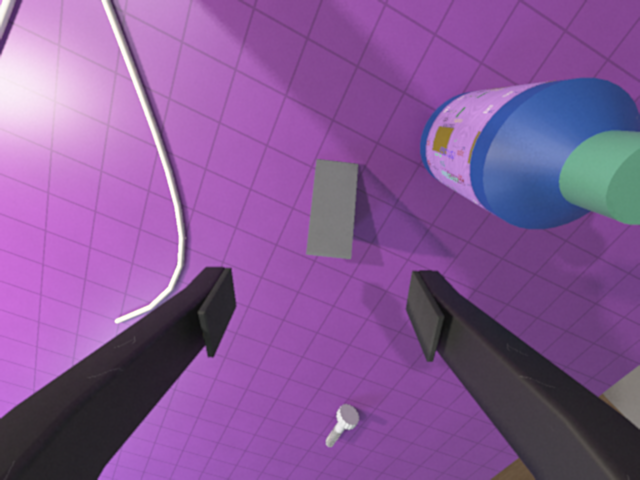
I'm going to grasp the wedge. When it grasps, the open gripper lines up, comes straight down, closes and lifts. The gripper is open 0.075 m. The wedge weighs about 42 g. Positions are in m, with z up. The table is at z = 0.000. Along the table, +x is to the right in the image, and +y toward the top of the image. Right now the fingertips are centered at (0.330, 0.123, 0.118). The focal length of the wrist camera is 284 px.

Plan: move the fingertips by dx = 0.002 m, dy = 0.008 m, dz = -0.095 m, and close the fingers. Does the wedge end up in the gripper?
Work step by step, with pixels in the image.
Open fingertips: (273, 203) and (377, 205)
Their height above the table: 0.023 m
Way in: clear.
The fingers overlap it by 0.009 m from their tips.
Width at the pads: 0.031 m
Once gripped, the pads press on it head-on.
Weight: about 42 g
Center of mass: (331, 214), 0.006 m horizontally from the middle of where it's gripped
The pads can hold that.
Answer: Yes.

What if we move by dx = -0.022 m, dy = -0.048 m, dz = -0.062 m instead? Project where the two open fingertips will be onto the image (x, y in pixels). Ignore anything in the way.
(237, 294) and (343, 296)

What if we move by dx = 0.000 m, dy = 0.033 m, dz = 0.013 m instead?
(212, 228) and (430, 231)

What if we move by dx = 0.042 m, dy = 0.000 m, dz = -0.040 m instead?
(329, 247) and (464, 249)

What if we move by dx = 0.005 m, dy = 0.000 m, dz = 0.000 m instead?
(246, 287) and (420, 290)

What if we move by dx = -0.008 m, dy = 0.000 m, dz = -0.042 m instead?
(242, 244) and (374, 246)

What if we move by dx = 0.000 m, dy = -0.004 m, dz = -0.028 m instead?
(250, 262) and (392, 265)

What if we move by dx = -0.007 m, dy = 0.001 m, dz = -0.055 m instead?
(249, 235) and (372, 237)
